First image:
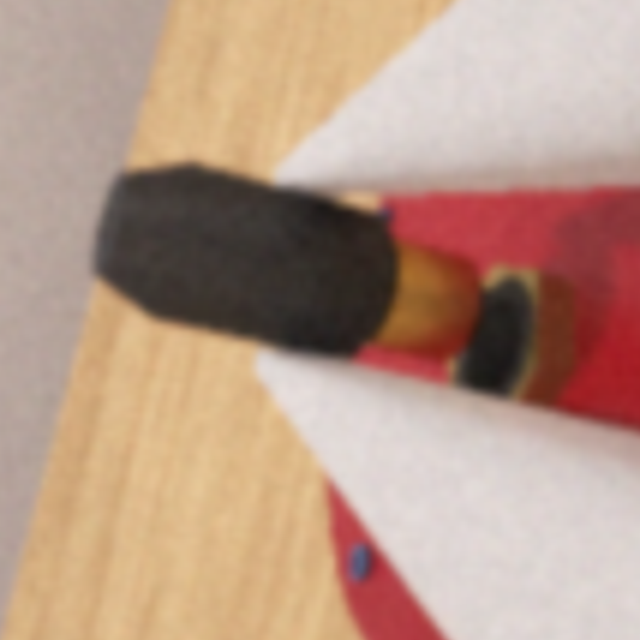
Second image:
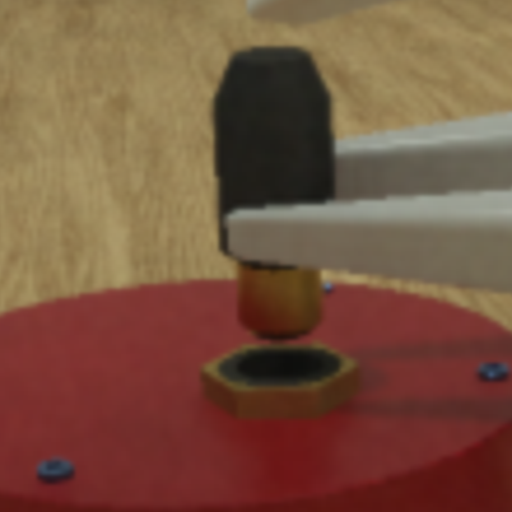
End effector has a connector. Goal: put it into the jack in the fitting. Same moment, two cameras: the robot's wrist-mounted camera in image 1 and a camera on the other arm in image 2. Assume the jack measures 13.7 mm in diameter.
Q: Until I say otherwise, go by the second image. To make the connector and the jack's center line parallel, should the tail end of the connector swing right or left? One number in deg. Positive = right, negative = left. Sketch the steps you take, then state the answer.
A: Leading end at (281, 330)
30 mm back along its center line: (273, 143)
If it were straight, that would be at (273, 140)
The difference has a component of 0.1 px right
At about 6.67 px/mm, that's 0.1 / 6.67 = 0.0 mm
Its tail end leans asin(0.0 / 30) = 0° that way
Answer: 0

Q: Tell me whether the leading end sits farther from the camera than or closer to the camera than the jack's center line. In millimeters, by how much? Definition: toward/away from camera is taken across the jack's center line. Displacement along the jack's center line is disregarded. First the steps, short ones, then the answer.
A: The second image: leading end at (281, 330), jack at (279, 365)
The first image: leading end at (467, 313), jack at (491, 353)
Let g be the gap along the axis, d the offset away from the second image's camera, and s the offset to the right in the second image
s ≈ 0.5 mm
In the second image it looks 5.5 mm out along the axis: 0.95 g + 0.32 d = 5.5
In the first image it looks -3.7 mm across the axis (down is positive): -0.99 d - 0.11 s = -3.7
Solving: g = 4.5 mm, d = 3.7 mm
Answer: 3.7 mm farther

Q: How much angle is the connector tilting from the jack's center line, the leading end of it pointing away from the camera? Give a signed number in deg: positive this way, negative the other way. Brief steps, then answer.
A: If it were straight, the connector would be seen about 72° from end-on
It's seen about 69° from end-on
Its tail end leans 72 - 69 = 3° closer to the camera, so its leading end points farther from the camera
Answer: 3
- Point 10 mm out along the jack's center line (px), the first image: (417, 330)
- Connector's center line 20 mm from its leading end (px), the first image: (311, 274)
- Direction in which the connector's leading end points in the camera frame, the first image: [0.90, 0.22, 0.38]
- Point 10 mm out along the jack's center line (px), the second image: (277, 303)
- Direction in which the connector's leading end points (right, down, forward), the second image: [0.02, 0.94, 0.34]
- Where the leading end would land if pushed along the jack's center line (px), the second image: (282, 358)
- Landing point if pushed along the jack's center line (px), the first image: (500, 323)

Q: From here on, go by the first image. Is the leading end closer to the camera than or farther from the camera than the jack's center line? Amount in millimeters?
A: 0.0 mm
